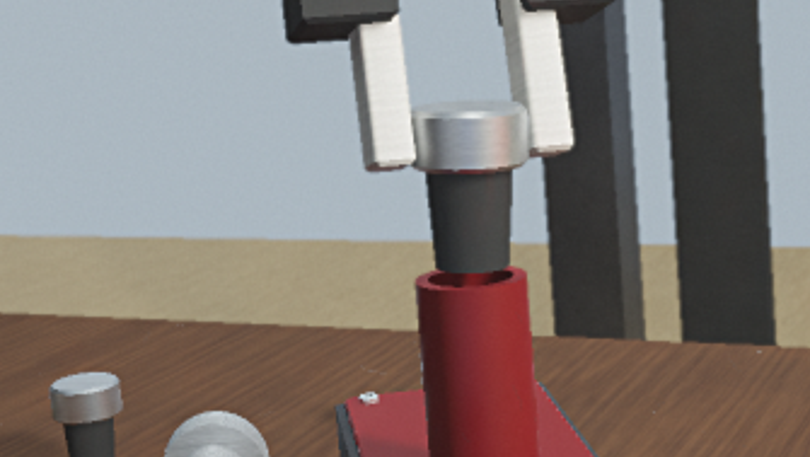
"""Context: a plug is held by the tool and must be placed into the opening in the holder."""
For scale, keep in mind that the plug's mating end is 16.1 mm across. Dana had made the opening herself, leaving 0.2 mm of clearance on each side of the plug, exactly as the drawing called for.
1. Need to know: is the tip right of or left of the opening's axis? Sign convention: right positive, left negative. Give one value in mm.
1
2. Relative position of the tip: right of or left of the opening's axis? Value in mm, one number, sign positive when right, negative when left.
1
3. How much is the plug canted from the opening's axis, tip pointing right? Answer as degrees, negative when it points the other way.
-2
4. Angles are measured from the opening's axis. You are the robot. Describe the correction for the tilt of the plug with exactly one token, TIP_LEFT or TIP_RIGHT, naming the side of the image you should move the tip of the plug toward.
TIP_RIGHT
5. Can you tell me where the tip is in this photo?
(472, 265)
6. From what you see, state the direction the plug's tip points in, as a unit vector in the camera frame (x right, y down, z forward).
[0.05, 0.99, 0.13]
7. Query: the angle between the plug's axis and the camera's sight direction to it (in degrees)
78
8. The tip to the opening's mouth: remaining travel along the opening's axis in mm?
3 mm
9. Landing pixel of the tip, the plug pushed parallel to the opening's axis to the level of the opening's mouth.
(473, 278)
